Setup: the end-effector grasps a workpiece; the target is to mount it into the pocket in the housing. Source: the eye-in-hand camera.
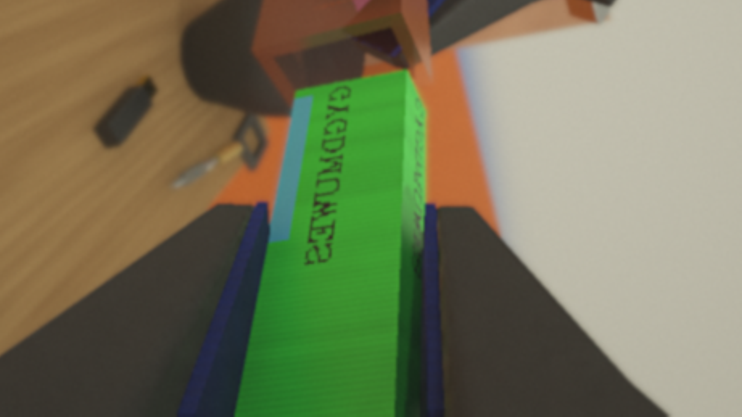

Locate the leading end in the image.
[362, 98]

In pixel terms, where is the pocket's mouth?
[345, 67]

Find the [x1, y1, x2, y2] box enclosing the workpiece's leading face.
[301, 69, 422, 124]

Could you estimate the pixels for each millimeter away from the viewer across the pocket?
4.9

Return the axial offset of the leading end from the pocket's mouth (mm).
4.3

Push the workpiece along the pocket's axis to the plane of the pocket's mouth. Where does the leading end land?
[363, 76]

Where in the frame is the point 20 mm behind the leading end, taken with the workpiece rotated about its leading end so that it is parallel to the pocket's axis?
[357, 225]

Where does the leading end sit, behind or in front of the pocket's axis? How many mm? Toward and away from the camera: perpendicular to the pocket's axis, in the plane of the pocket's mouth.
1.6 mm behind

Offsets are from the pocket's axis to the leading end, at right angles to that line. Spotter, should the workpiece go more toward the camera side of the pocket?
Yes

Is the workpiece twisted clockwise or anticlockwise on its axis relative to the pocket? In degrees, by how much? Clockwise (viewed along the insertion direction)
0 degrees

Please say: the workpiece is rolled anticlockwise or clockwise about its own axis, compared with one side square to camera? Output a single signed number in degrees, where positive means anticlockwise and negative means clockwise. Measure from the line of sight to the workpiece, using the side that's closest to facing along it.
24

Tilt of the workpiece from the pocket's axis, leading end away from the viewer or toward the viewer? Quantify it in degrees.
4 degrees toward

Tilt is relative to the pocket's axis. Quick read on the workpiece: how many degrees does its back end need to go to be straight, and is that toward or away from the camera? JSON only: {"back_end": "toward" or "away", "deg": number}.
{"back_end": "toward", "deg": 4}

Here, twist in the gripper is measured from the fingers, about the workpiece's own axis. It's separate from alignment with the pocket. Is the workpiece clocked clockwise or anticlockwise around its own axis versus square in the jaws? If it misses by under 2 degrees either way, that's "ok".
anticlockwise
